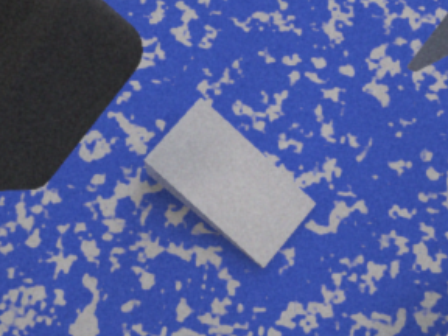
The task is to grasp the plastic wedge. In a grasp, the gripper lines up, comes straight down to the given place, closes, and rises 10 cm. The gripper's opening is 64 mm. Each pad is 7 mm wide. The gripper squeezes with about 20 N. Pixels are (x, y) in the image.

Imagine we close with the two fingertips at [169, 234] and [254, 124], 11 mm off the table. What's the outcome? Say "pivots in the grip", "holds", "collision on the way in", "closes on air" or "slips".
holds
